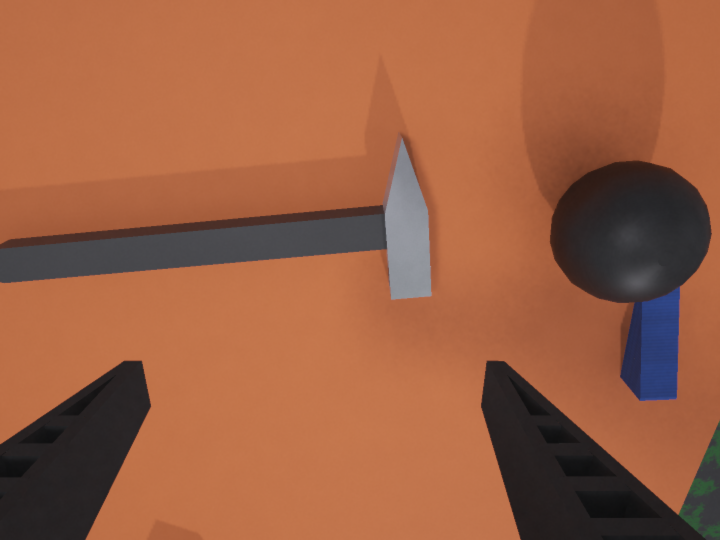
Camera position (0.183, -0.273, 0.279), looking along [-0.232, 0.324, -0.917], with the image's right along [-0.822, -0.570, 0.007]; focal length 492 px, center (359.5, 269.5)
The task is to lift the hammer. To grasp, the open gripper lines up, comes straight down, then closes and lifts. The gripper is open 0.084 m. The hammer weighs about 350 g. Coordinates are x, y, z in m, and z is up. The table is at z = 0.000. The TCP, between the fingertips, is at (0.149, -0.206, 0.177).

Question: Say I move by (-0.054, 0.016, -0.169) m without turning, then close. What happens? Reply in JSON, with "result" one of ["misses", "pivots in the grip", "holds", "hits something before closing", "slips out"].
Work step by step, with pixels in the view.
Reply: Open fingertips: (327, 271) and (467, 272)
Their height above the table: 0.008 m
Way in: clear.
The fingers overlap it by 0.015 m from their tips.
Width at the pads: 0.023 m
Once gripped, the pads press on it head-on.
Weight: about 350 g
Center of mass: (374, 233), 0.032 m horizontally from the middle of where it's gripped
The pads can hold that.
Answer: {"result": "holds"}

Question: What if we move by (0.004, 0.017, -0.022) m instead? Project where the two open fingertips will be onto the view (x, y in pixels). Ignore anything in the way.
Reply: (138, 371) and (418, 371)
